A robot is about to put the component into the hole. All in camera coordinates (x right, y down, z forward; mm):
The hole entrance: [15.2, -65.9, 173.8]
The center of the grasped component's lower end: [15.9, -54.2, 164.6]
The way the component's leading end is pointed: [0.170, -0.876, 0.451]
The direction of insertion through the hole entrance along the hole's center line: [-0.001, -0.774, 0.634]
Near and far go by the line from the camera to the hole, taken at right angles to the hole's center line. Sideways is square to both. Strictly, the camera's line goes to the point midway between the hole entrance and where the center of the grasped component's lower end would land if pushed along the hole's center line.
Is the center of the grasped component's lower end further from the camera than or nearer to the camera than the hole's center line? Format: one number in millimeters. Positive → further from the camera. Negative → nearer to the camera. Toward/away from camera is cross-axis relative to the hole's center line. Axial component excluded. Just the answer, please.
0.5
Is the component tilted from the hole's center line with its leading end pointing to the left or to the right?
right
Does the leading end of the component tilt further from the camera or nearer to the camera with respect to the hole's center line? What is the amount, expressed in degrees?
10.3° nearer
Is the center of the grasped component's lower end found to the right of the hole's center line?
yes
